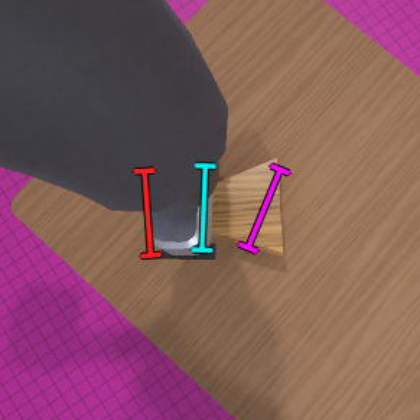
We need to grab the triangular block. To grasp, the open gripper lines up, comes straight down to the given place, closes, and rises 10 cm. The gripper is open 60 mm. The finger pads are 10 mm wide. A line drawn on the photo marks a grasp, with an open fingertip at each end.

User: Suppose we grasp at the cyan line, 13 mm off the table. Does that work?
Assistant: Yes.
